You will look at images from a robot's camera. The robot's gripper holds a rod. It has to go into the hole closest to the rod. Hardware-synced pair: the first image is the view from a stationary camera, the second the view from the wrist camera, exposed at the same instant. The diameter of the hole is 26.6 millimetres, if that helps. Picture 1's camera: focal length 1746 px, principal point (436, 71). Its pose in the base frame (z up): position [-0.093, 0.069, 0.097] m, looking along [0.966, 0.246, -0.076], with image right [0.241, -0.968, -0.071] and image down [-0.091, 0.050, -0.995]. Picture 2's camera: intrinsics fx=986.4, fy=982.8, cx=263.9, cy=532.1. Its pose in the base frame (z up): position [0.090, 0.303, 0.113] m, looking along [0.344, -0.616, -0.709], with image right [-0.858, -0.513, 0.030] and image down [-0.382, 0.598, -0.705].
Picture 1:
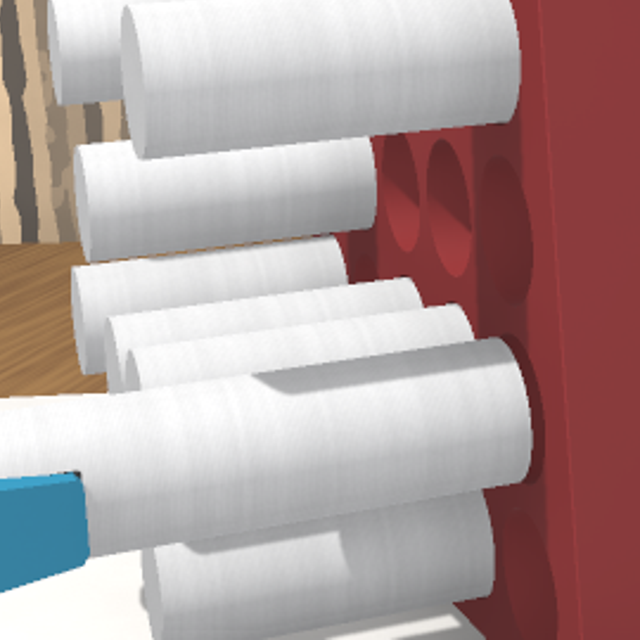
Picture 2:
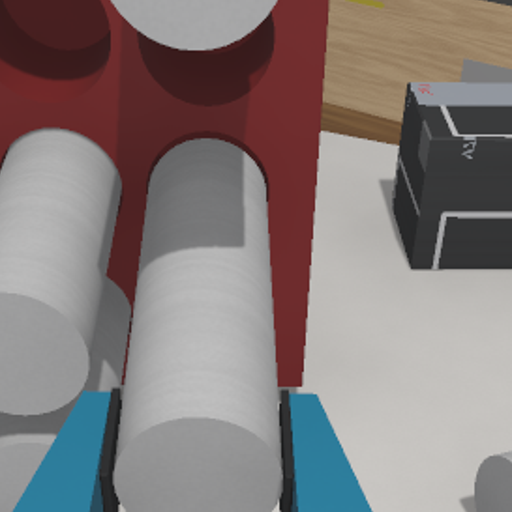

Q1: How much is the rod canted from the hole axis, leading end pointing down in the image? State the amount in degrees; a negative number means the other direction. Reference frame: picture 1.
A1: 0

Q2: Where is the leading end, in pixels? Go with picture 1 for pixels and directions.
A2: (504, 409)

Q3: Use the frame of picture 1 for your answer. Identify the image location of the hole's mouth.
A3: (517, 408)

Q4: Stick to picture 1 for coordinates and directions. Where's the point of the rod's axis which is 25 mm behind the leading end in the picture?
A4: (368, 431)

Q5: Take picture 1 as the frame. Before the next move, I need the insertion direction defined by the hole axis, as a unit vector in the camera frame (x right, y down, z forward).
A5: [0.95, -0.09, 0.30]

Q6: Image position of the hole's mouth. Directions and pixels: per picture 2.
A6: (208, 191)

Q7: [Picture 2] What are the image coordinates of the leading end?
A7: (207, 196)

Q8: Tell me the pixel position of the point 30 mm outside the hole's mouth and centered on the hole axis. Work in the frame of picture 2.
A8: (204, 263)

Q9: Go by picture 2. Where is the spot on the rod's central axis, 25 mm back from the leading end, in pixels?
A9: (205, 255)

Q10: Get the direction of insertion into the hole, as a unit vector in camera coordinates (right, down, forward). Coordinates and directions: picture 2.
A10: [-0.02, -0.71, 0.70]

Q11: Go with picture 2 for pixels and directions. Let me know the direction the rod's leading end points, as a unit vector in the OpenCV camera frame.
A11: [-0.03, -0.71, 0.70]

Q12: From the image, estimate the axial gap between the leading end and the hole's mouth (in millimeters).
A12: 2.3

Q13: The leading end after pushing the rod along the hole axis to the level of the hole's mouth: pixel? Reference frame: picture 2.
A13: (207, 191)

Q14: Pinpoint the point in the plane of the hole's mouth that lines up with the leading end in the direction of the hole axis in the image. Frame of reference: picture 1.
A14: (517, 407)

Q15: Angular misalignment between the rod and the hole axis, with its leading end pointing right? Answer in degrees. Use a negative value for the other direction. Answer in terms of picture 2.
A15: 0
